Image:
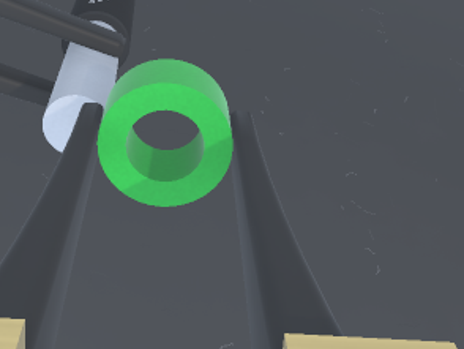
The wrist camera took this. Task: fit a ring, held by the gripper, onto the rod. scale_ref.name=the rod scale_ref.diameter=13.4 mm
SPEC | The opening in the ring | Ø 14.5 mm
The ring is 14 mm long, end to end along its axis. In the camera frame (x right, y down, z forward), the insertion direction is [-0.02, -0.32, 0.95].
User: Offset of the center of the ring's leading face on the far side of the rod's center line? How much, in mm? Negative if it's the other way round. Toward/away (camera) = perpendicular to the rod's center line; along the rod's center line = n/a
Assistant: -5
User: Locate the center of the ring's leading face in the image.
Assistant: (166, 117)
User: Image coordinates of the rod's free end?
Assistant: (75, 125)
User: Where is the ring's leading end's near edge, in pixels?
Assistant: (174, 59)
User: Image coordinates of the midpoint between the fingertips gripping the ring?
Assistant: (166, 123)
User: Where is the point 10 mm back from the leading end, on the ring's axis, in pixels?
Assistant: (165, 138)
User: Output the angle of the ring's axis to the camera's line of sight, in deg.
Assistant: 23.0
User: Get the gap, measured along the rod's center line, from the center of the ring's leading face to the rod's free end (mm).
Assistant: 2
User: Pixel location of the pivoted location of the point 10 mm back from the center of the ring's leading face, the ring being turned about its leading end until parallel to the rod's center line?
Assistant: (167, 138)
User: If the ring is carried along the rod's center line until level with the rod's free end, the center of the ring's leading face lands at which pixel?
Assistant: (166, 113)
